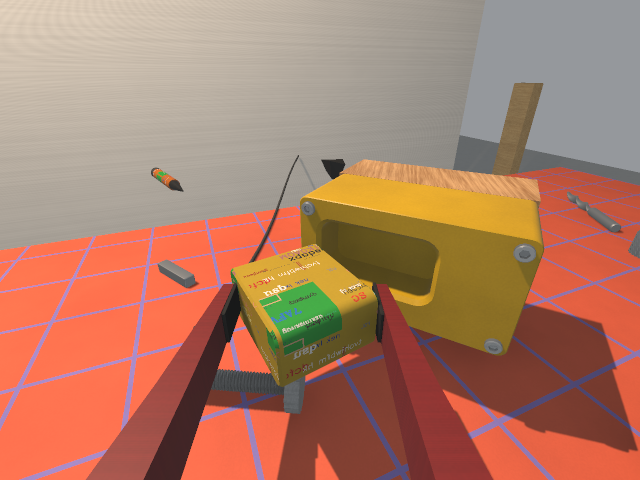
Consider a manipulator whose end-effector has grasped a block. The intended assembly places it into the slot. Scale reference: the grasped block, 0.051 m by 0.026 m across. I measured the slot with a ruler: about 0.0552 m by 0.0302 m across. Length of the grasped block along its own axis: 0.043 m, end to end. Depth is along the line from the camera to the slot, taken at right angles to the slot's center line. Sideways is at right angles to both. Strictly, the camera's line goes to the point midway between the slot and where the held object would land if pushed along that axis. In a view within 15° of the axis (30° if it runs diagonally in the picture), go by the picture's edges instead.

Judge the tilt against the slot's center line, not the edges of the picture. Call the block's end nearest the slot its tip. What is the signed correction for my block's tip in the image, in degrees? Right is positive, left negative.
-26°

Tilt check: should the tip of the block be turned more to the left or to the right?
left

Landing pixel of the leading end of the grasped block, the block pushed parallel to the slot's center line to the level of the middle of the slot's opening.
(354, 273)

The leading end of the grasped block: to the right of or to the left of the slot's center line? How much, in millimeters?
left, 2.9 mm

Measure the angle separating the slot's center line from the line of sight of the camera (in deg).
36°

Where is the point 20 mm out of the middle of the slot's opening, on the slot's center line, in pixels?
(354, 283)

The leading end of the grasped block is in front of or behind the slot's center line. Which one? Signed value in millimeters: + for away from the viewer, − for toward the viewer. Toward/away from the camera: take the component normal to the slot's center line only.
11.6

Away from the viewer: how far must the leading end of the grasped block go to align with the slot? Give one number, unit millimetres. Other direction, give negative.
-11.6

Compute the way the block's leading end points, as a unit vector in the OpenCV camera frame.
[0.86, -0.25, 0.44]

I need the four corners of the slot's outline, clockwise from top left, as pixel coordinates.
(319, 220), (438, 247), (426, 305), (319, 273)

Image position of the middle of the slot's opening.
(371, 261)

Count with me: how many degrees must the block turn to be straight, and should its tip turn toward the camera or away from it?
17 degrees, away from the camera.
